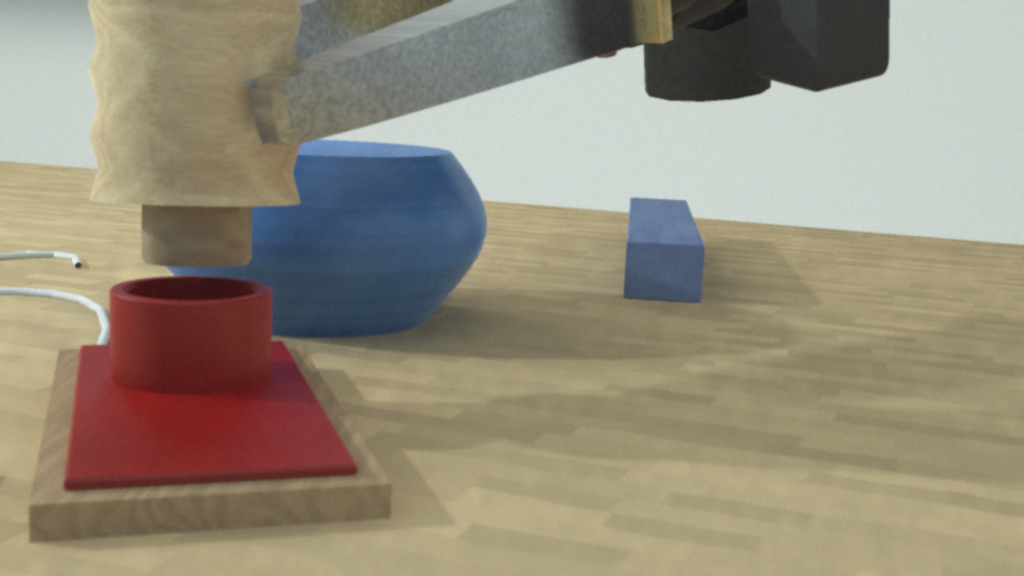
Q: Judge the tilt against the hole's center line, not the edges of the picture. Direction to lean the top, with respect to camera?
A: Toward the camera.
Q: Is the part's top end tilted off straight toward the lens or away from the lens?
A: Away from the lens, 4 degrees.
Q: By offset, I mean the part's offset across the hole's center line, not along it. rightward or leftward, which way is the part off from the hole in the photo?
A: rightward
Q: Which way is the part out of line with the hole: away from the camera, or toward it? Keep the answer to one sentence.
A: It is out of line away from the camera.
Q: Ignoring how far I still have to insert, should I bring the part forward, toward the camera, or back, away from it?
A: I should bring it forward.
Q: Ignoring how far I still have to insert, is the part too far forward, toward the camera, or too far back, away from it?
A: It's too far back.
